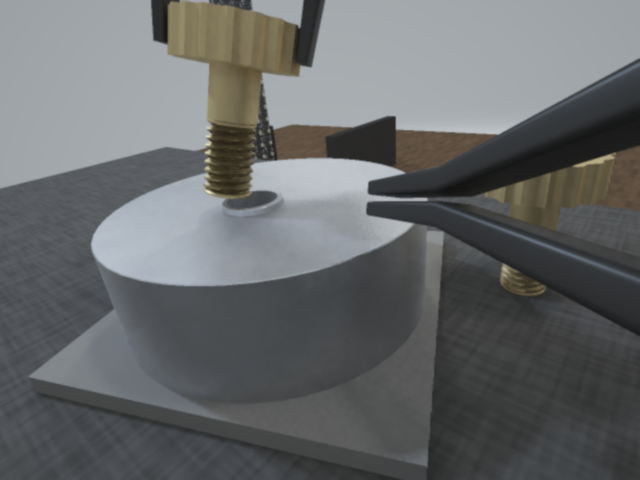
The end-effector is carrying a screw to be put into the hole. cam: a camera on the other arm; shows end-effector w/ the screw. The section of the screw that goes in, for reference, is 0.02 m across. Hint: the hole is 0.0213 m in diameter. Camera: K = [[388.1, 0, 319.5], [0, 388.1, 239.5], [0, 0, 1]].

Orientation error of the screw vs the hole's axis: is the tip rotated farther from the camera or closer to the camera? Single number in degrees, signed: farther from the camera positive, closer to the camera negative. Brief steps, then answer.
If it were straight, the screw would be seen about 73° from end-on
It's seen about 75° from end-on
Its rear end leans 75 - 73 = 2° farther from the camera, so its tip points closer to the camera
Final answer: -2
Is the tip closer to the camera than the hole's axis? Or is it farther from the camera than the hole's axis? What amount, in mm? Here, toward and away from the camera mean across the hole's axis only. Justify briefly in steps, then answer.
Tip at (227, 193), hole at (252, 198)
Gap along the axis ≈ 3.3 mm
Pushed straight in, it lands at (229, 200)
Its miss has a component of 2.2 px farther from the camera
Scale that way ≈ 0.75 px/mm
Offset = 2.2 / 0.75 = 2.9 mm
Final answer: Farther, 2.9 mm
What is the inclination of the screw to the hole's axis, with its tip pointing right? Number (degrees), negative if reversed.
-15
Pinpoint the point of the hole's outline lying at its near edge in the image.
(254, 207)
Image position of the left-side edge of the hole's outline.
(226, 203)
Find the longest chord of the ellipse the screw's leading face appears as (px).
44 px
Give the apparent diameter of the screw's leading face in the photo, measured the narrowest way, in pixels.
11 px
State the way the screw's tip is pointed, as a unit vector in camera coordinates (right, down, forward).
[-0.15, 0.93, 0.34]
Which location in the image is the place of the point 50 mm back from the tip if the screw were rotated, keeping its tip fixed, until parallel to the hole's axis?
(200, 62)
